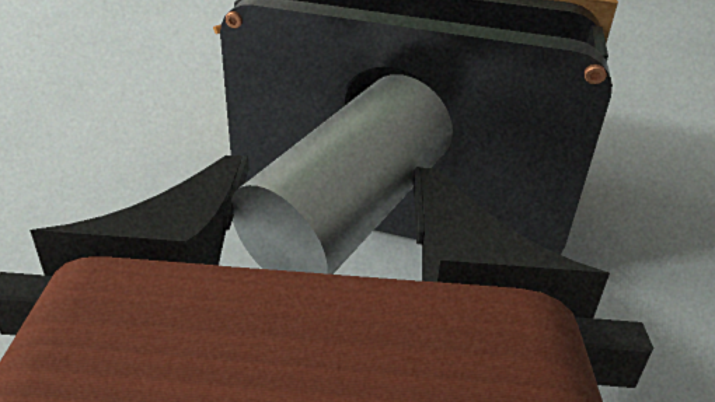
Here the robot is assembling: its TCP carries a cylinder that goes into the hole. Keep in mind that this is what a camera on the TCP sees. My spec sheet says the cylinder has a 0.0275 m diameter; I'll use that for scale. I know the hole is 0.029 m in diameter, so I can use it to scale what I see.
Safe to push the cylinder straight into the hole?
No. Tilt the cylinder's tail end 19° right and 6° closer to the camera, pivoting on its leading end. Move the cylinder 5.8 mm left and 7.4 mm farther from the camera. Then slide it straight in.
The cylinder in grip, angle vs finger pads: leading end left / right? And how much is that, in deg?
32° right
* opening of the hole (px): (389, 111)
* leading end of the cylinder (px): (407, 119)
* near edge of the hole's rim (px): (403, 72)
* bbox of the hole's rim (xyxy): [344, 69, 437, 149]
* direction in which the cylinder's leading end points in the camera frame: [0.59, -0.42, 0.69]
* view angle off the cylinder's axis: 43°
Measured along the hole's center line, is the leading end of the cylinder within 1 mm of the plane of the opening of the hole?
no
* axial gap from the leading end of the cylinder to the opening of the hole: 11.2 mm
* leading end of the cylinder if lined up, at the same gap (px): (381, 131)
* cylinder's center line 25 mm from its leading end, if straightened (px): (389, 174)
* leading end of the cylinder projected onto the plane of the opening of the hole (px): (414, 98)
